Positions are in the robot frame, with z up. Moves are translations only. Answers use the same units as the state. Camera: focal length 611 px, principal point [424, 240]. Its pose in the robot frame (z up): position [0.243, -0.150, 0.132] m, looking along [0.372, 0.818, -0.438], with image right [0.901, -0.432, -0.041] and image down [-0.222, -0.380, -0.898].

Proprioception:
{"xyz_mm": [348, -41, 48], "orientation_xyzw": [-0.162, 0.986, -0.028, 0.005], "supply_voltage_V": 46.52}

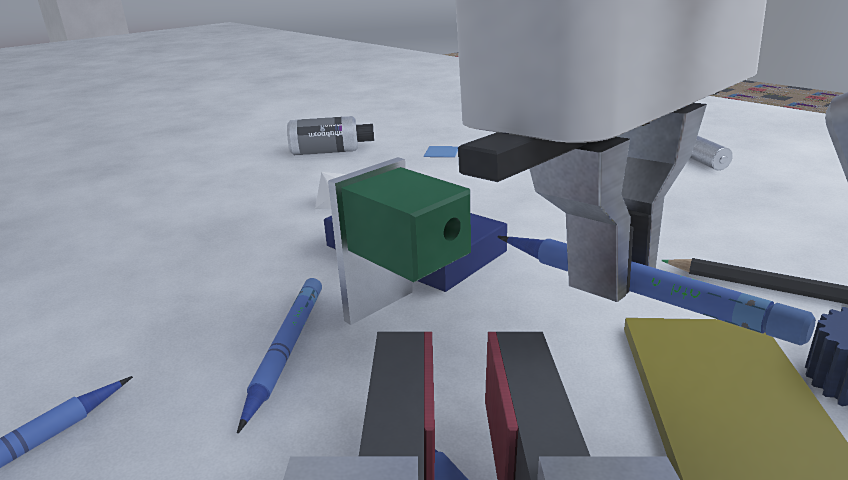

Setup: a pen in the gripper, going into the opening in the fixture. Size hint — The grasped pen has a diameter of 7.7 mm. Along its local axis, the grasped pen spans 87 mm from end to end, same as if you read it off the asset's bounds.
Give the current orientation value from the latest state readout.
[-0.162, 0.986, -0.028, 0.005]

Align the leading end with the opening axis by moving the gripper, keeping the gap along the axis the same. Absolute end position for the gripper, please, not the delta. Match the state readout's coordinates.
[348, -41, 44]

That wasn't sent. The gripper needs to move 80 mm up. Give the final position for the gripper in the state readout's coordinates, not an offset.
[348, -41, 128]
